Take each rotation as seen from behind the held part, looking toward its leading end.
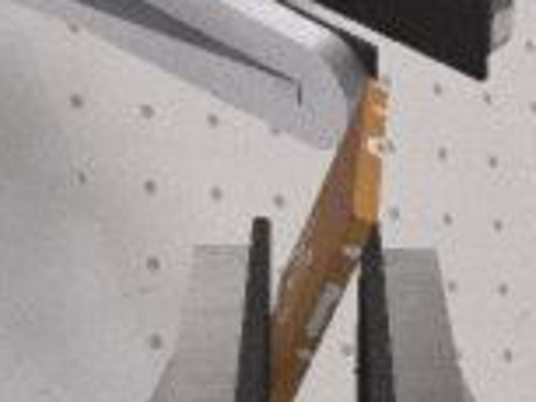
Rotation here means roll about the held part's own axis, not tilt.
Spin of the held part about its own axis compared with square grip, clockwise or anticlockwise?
clockwise

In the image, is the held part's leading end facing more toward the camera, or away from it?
away

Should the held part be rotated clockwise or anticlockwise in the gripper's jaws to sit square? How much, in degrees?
21 degrees anticlockwise
